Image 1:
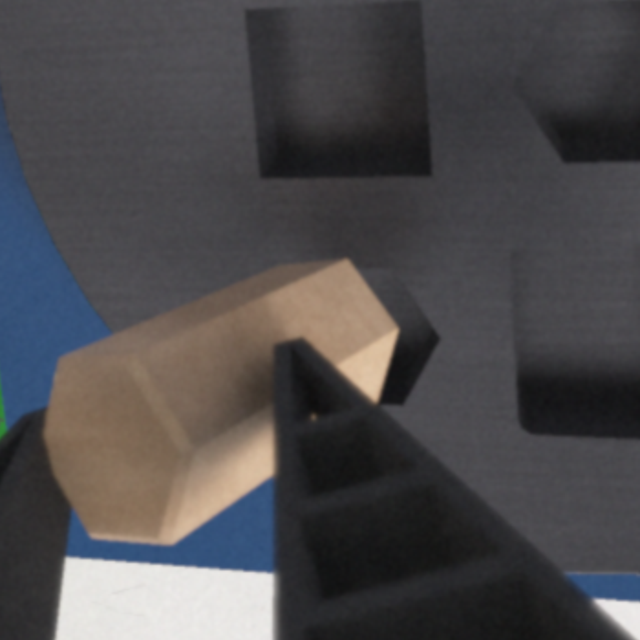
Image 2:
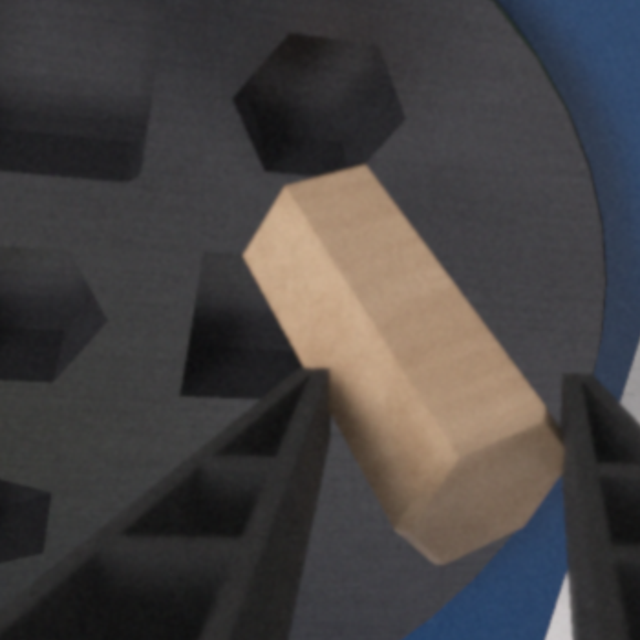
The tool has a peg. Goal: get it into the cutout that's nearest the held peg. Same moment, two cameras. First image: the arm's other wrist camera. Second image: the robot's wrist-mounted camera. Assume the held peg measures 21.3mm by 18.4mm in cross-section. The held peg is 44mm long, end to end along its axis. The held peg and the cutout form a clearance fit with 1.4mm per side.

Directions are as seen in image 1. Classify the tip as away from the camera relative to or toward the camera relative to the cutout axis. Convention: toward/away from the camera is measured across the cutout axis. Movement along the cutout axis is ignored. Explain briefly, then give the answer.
Image 1: tip at x=330, y=330, cutout at x=356, y=336
Image 2: tip at x=321, y=227, cutout at x=320, y=108
Let g be the gap along the axis, d the offset away from image 1's camera, and s the offset to the right in image 1
s ≈ -3.7 mm
In image 1 it looks 0.4 mm out along the axis: 0.44 g + 0.9 d + 0.02 s = 0.4
In image 2 it looks 15.0 mm out along the axis: 0.42 g - 0.67 d - 0.61 s = 15.0
Solving: g = 17.5 mm, d = -8.0 mm
Answer: toward

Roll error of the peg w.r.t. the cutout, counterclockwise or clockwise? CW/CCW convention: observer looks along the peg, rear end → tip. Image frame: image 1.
counterclockwise

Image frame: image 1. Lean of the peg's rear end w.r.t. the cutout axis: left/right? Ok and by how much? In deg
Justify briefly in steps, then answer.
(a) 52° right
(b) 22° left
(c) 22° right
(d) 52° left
Tip at x=330, y=330
30 mm back along its center line: x=191, y=405
If it were straight, that would be at x=283, y=450
The difference has a component of 102.8 px left
At about 9.36 px/mm, that's 102.8 / 9.36 = 11.0 mm
Its rear end leans asin(11.0 / 30) = 22° that way, so its tip points right
Answer: b

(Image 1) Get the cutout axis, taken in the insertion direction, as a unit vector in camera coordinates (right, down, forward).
[0.25, -0.17, 0.95]

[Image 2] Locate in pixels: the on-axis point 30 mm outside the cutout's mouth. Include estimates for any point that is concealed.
x=340, y=217

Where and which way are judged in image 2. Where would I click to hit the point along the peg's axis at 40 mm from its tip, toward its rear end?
x=475, y=465

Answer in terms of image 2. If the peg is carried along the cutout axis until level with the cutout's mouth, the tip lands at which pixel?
x=311, y=165

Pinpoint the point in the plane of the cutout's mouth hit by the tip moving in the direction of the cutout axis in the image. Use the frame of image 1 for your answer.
x=350, y=279

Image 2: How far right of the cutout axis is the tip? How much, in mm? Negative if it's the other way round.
-2.5

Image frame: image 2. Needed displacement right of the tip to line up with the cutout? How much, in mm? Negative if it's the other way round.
2.5
